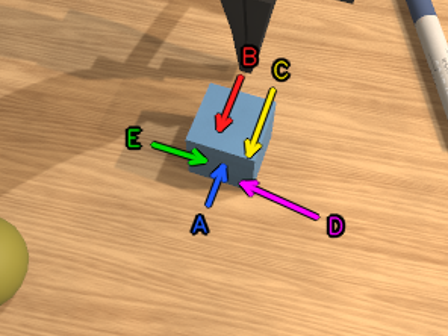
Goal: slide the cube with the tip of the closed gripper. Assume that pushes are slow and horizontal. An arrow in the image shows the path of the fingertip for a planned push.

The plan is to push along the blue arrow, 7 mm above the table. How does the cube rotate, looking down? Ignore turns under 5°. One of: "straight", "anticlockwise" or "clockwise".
straight
